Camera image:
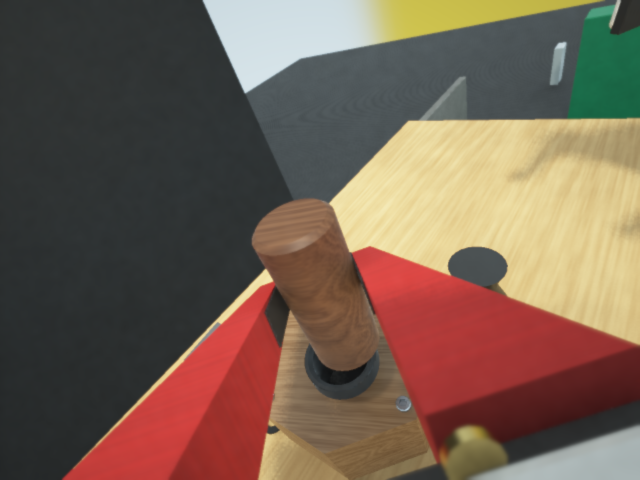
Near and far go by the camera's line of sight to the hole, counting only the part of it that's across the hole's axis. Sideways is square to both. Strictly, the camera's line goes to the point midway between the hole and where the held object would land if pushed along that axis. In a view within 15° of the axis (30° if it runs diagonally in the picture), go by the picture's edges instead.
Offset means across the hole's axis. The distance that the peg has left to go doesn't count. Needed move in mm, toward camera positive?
-12 mm

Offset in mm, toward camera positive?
12 mm

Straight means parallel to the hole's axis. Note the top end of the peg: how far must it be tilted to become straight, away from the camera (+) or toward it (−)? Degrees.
-3.7°

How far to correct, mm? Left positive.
6 mm
